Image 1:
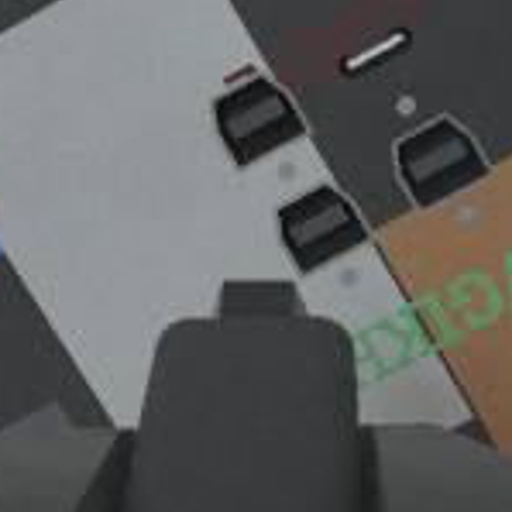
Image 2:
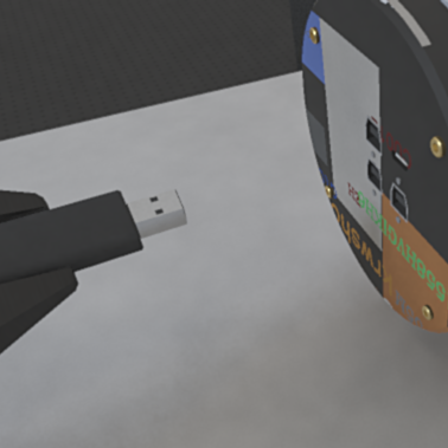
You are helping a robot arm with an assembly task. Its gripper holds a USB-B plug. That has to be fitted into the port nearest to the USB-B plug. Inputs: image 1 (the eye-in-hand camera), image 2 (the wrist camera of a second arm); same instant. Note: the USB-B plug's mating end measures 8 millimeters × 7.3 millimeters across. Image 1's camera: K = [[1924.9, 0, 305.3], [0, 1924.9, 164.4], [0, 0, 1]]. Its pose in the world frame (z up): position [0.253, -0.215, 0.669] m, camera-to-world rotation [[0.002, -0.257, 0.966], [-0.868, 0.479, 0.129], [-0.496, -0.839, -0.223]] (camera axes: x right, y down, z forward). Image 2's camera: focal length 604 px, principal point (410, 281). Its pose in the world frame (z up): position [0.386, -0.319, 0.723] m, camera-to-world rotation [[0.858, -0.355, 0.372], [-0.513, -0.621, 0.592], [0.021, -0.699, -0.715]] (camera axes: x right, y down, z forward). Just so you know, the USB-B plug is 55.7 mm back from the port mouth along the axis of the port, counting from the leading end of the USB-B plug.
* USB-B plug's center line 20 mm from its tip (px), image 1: (252, 417)

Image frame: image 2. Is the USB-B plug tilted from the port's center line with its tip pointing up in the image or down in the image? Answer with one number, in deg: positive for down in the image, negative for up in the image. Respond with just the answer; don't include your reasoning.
0
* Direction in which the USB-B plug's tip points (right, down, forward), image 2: [0.86, -0.35, 0.37]
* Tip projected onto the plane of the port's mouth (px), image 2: (373, 145)
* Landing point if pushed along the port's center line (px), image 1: (272, 150)

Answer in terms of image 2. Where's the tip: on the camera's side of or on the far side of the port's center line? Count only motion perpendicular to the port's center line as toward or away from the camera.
Far side

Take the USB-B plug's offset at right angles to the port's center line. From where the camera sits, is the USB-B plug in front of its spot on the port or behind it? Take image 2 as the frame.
behind
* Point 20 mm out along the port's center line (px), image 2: (308, 153)
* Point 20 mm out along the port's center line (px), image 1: (250, 167)
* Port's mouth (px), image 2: (373, 134)
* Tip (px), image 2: (180, 204)
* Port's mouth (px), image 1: (255, 119)
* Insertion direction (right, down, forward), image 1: [0.00, -0.26, 0.97]

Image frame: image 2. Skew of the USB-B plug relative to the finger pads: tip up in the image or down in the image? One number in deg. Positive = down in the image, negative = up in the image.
0

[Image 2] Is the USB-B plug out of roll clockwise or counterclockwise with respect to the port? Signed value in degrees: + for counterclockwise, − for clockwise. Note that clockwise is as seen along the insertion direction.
-29

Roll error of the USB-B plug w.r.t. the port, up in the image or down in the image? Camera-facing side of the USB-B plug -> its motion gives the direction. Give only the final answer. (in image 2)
Down
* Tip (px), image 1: (259, 322)

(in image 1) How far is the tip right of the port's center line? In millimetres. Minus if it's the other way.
2

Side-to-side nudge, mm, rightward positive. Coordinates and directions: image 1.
-2 mm
